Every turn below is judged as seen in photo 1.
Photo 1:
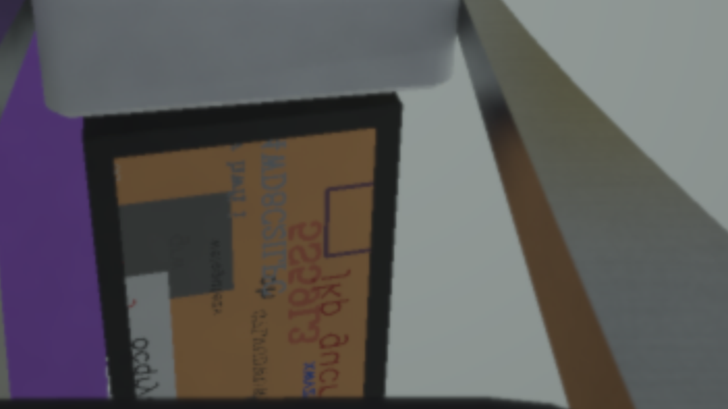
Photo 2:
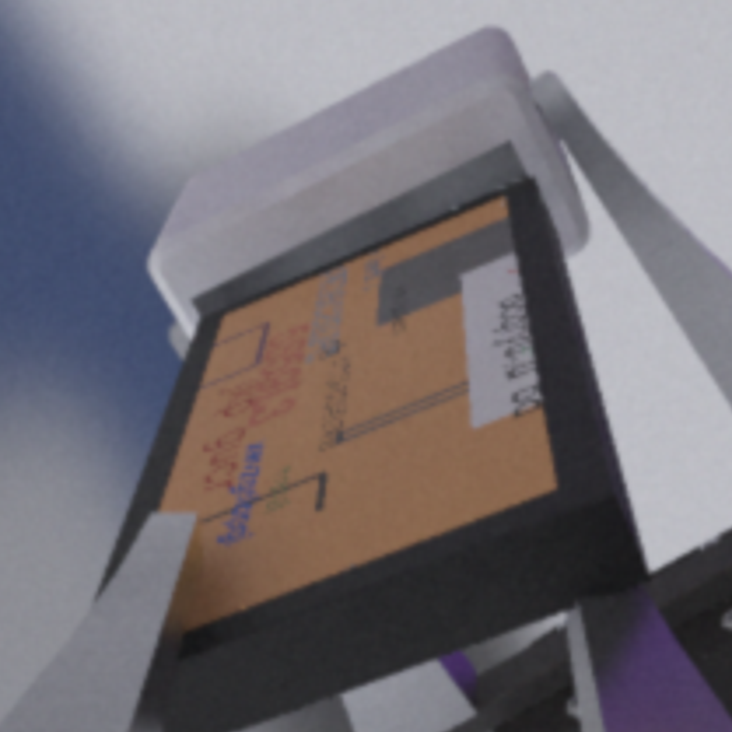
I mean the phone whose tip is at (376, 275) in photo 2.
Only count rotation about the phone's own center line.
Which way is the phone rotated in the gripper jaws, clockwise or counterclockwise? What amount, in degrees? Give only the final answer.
24 degrees clockwise
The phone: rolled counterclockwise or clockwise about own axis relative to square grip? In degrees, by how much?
24 degrees clockwise
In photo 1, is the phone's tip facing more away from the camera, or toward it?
toward
